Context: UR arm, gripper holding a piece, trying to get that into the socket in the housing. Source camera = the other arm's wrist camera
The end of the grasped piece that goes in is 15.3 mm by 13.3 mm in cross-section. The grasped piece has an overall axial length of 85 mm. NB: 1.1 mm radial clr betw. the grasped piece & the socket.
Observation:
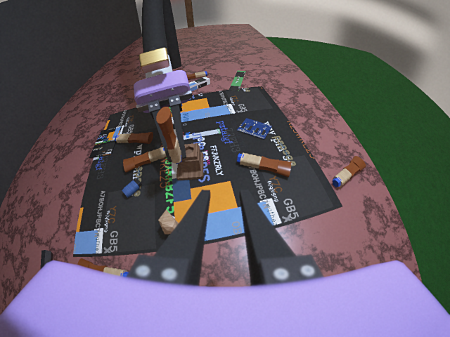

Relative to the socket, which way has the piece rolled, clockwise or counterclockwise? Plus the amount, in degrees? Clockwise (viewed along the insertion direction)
Can't tell exactly from this view: somewhere between 14° clockwise and 20° counterclockwise. I'd look again from closer, or from another side.

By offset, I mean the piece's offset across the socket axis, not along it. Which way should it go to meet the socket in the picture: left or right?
Right

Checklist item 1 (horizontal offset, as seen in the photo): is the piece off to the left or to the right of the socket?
Left

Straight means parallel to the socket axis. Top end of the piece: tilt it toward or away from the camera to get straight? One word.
away

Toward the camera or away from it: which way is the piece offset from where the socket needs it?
Toward

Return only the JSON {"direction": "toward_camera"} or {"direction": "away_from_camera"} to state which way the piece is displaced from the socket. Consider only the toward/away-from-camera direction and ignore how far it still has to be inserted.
{"direction": "toward_camera"}
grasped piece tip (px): (177, 160)
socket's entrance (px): (188, 150)
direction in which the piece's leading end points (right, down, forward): [0.01, 0.57, 0.82]
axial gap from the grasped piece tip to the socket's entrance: 1 mm
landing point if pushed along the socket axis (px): (177, 160)
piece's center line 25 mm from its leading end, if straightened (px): (173, 147)
